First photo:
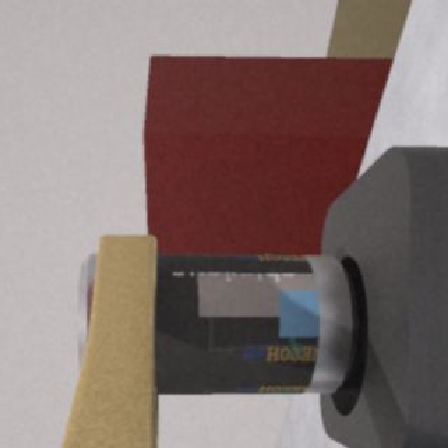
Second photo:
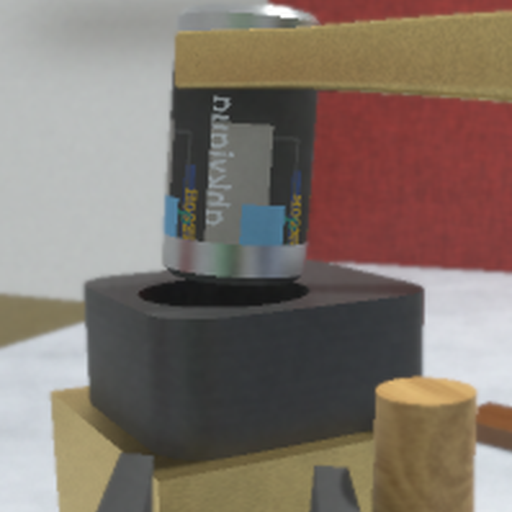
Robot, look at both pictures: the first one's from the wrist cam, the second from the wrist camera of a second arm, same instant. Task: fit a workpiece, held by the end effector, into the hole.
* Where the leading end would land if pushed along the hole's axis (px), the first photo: (347, 325)
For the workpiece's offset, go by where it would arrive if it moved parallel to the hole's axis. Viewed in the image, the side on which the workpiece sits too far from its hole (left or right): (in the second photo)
Right
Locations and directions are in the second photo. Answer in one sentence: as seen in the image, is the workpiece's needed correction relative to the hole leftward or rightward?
Its needed correction is leftward.
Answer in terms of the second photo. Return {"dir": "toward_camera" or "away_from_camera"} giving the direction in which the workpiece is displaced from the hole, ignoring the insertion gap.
{"dir": "away_from_camera"}
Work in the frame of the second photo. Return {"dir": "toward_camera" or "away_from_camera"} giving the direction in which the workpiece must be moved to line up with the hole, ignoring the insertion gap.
{"dir": "toward_camera"}
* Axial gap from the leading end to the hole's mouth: 3 mm
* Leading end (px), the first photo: (335, 325)
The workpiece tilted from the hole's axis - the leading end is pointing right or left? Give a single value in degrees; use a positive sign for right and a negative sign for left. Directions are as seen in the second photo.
-5
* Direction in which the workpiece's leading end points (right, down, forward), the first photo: [1.00, 0.00, 0.07]
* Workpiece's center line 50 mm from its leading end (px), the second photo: (246, 58)
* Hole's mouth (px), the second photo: (223, 291)
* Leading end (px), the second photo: (232, 275)
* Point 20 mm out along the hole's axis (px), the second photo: (221, 204)
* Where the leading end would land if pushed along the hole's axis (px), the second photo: (232, 288)
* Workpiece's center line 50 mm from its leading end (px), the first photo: (128, 324)
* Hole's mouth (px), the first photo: (343, 335)
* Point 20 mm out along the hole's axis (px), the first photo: (262, 334)
